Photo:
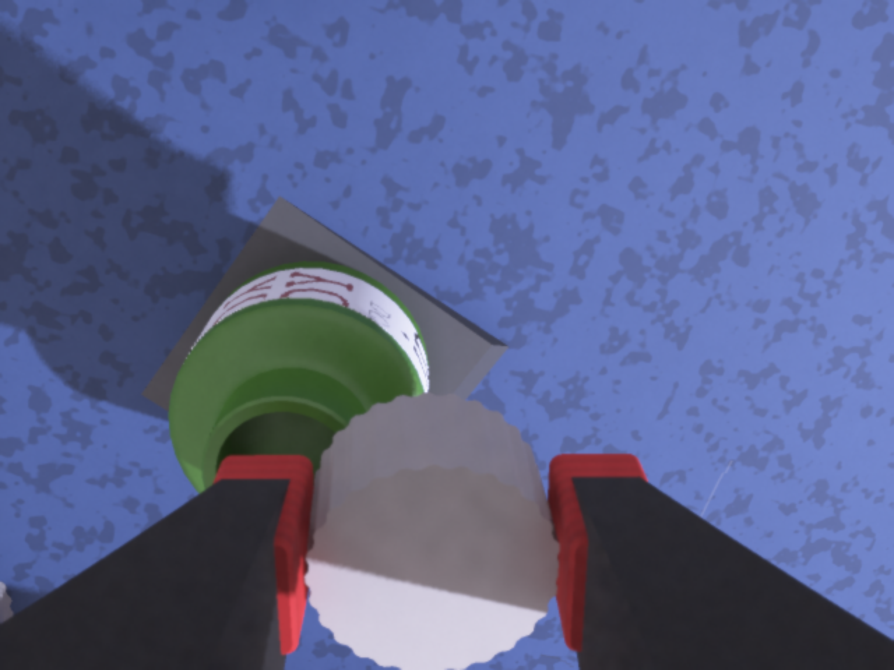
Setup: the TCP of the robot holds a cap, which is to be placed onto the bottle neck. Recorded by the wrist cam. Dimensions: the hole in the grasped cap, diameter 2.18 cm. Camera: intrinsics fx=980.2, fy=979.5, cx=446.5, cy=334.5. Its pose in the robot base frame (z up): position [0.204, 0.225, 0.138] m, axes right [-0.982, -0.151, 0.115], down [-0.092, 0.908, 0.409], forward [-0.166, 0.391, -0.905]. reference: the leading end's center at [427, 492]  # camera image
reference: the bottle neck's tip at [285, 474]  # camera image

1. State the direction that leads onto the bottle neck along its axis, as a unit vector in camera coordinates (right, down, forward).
[-0.02, -0.34, 0.94]
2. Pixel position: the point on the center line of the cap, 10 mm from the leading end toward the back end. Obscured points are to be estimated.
[431, 544]
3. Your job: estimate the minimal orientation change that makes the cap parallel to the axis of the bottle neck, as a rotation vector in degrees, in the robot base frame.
[4, 3, 0]
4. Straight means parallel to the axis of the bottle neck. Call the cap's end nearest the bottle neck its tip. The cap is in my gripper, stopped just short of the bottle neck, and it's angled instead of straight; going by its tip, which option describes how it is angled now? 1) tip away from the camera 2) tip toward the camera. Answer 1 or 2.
2
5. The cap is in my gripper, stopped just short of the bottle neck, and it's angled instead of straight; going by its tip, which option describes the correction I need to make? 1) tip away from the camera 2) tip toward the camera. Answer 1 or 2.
1
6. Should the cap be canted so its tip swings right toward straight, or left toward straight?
Right
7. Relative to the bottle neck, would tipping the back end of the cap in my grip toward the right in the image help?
No
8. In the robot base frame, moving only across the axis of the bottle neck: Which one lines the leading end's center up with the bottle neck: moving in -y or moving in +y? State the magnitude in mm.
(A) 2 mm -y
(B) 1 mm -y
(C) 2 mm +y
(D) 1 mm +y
C
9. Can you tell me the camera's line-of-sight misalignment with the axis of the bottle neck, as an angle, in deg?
29
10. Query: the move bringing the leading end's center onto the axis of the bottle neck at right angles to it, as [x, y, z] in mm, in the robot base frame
[17.0, 1.8, -1.7]
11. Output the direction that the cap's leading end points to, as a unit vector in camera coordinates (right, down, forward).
[-0.06, -0.42, 0.91]
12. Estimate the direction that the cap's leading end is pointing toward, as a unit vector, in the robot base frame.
[-0.05, -0.01, -1.00]
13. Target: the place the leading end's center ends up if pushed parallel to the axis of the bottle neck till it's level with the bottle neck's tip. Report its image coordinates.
[427, 478]
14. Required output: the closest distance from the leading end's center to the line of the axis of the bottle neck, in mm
17
